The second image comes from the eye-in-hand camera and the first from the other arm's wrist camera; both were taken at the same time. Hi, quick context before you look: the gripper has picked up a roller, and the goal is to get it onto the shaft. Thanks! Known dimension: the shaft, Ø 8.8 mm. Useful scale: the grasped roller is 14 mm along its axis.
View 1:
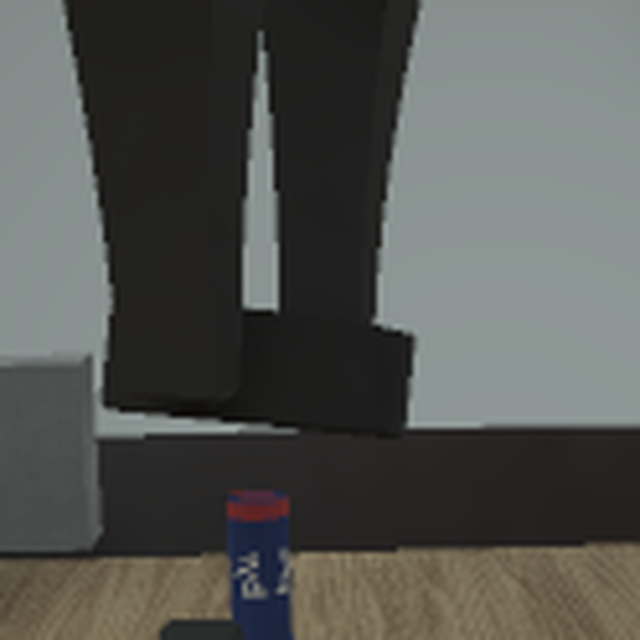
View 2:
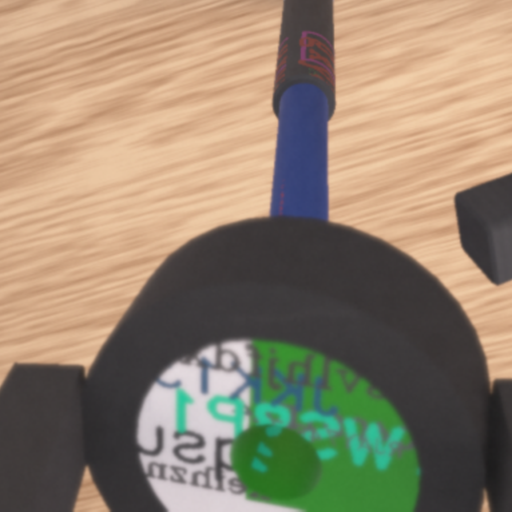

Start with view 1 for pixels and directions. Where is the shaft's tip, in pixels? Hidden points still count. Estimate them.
(256, 496)

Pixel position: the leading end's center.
(252, 423)

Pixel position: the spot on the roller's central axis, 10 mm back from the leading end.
(260, 351)

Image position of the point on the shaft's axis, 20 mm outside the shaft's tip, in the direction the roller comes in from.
(252, 354)

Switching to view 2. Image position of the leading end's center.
(305, 375)

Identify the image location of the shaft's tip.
(294, 318)

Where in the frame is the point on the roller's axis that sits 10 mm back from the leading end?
(284, 435)

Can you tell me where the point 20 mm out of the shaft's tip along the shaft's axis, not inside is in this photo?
(289, 438)

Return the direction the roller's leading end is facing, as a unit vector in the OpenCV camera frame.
[0.18, -0.37, 0.91]

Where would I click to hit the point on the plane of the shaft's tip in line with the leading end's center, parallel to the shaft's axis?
(307, 316)

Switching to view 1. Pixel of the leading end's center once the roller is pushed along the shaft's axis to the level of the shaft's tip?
(254, 499)

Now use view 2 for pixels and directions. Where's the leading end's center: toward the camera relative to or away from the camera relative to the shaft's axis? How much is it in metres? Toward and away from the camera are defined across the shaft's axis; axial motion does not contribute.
toward, 0.0004 m

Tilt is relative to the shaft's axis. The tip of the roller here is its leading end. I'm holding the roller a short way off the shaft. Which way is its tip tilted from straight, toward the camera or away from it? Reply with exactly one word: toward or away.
away

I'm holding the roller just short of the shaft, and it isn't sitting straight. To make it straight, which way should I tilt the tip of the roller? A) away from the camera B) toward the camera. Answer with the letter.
B

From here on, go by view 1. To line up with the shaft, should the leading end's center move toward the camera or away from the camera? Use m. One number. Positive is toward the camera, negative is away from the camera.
-0.0016

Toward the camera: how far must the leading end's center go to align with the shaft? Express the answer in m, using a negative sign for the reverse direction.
-0.0016
